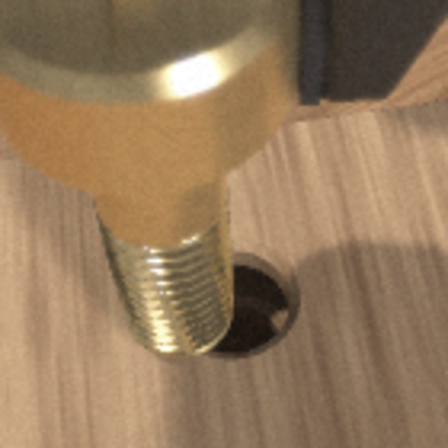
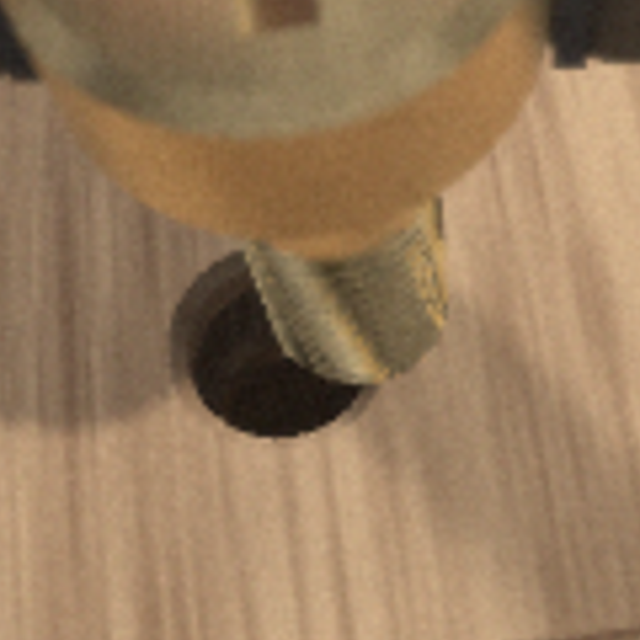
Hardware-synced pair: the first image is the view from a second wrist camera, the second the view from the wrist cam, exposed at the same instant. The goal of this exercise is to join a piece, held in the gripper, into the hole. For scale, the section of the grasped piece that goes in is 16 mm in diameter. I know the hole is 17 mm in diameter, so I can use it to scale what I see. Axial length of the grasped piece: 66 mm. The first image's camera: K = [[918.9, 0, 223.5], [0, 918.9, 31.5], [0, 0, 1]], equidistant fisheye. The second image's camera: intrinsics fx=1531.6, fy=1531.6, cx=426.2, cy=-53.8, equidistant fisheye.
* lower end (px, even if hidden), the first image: (179, 311)
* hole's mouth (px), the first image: (231, 296)
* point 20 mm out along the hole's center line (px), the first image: (227, 227)
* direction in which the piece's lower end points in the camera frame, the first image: [0.03, 0.70, 0.71]
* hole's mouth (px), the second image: (277, 343)
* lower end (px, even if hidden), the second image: (360, 304)
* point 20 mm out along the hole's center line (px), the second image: (246, 252)
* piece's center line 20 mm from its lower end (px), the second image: (340, 215)
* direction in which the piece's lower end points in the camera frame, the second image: [0.04, 0.55, 0.83]
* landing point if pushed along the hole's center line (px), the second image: (361, 310)
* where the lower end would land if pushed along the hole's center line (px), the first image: (179, 315)

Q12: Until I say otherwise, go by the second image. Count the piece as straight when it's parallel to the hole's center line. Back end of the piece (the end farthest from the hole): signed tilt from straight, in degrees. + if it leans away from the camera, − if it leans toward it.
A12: -1.7°

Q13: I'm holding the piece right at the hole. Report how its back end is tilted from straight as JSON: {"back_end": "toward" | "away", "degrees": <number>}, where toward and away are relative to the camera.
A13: {"back_end": "toward", "degrees": 1.7}

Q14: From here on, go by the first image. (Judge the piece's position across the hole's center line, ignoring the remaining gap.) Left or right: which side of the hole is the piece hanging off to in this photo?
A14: left
